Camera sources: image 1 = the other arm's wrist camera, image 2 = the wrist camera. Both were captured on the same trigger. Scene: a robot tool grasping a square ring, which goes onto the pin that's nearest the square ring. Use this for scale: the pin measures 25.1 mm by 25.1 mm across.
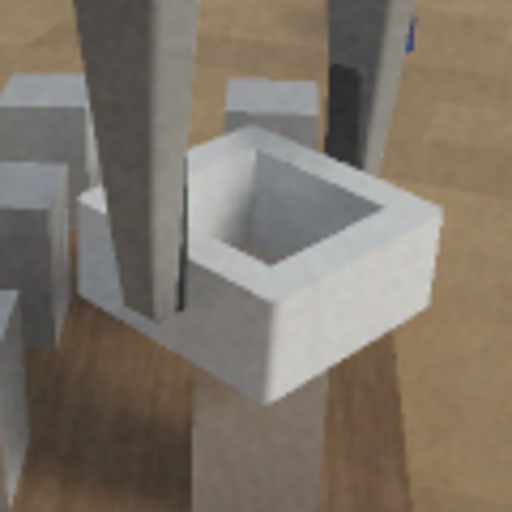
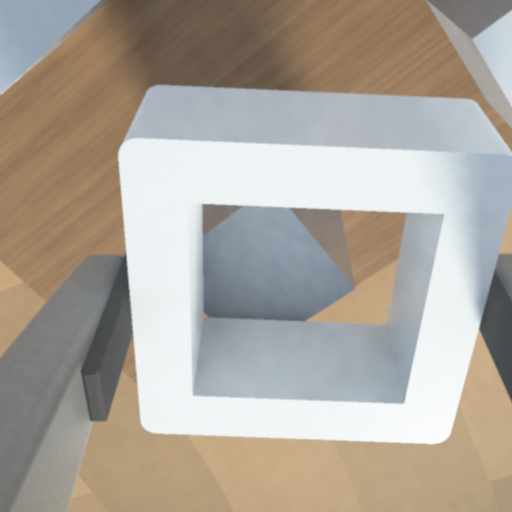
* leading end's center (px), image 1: (255, 298)
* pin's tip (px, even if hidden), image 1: (263, 333)
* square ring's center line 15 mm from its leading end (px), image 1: (260, 232)
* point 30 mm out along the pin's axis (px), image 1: (268, 192)
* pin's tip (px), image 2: (258, 278)
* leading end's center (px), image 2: (301, 240)
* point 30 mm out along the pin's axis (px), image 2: (255, 382)
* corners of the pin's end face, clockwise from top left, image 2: (159, 267), (271, 185), (356, 289), (247, 357)
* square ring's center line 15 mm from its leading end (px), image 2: (305, 288)
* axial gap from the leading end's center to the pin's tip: 1 mm
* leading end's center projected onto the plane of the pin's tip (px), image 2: (301, 237)
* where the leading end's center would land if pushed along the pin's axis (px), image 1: (255, 304)
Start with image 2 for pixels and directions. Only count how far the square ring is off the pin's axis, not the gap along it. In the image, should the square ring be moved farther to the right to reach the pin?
No
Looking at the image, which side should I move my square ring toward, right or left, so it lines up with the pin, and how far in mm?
Left, 8 mm
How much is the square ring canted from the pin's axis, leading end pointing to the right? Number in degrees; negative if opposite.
0
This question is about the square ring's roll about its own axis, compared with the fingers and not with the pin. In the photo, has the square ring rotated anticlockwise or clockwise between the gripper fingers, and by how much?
It has rotated 3° clockwise between the fingers.
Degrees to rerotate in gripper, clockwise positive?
-3°
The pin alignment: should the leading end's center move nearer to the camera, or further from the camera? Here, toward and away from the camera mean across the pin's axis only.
further
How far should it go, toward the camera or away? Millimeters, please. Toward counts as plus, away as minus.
-8 mm
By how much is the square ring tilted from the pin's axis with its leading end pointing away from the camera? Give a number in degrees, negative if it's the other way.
-3
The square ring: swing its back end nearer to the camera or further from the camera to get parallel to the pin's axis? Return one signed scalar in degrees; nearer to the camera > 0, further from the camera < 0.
3
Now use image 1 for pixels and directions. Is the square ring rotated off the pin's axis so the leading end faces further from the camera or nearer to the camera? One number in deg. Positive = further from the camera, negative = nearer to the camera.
2
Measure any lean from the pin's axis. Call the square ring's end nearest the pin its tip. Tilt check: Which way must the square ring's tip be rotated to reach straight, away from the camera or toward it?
The tip must be rotated 2° toward the camera.
